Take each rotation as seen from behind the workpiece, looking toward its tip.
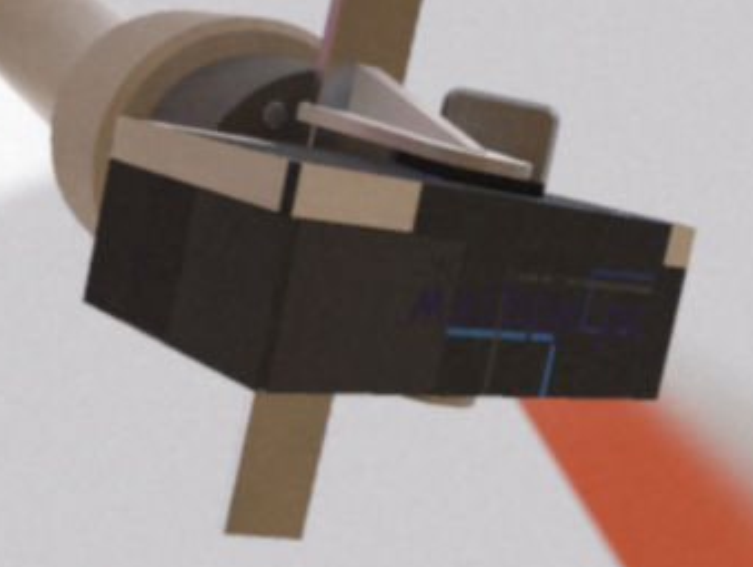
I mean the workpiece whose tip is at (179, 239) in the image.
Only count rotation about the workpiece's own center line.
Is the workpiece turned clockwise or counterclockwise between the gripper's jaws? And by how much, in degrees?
1 degree clockwise

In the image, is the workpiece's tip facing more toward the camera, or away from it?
toward
